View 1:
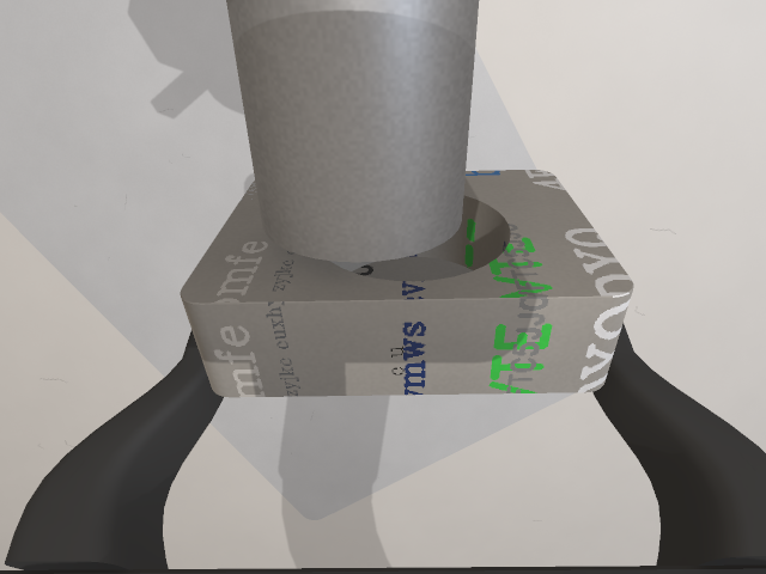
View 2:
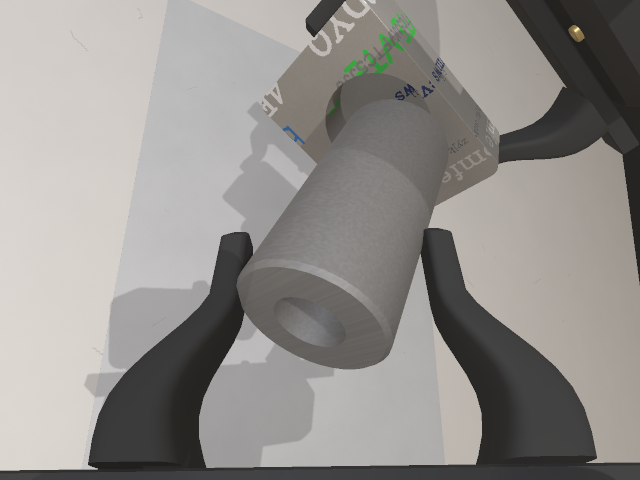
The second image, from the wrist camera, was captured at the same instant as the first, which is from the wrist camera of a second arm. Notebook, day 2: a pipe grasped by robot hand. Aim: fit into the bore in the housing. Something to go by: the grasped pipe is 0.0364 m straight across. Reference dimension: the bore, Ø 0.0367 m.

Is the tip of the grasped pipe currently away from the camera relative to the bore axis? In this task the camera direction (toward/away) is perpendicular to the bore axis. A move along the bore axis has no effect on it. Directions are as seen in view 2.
yes
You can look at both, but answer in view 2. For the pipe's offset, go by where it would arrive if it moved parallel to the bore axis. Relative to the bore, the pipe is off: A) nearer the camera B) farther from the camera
B
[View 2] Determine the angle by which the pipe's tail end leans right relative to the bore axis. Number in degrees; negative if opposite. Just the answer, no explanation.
-2
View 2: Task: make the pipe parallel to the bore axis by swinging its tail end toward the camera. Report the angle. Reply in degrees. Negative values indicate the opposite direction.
+1
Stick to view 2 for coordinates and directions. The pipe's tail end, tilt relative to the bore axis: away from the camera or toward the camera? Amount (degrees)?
away, 1°
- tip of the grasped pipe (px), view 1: (363,214)
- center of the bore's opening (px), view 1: (411,227)
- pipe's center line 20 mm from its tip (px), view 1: (358,101)
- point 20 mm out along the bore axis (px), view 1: (410,119)
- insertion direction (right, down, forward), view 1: [0.02, 0.83, 0.55]
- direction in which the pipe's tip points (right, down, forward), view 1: [0.00, 0.85, 0.52]
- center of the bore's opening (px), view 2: (376,128)
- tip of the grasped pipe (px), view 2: (393,151)
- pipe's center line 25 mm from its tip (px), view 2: (371,194)
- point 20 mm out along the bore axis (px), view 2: (361,159)
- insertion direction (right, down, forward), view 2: [0.31, -0.65, 0.69]
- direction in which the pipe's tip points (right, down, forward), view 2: [0.36, -0.65, 0.67]
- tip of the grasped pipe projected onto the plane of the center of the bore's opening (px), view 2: (394,146)
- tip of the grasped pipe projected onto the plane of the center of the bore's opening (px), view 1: (364,228)
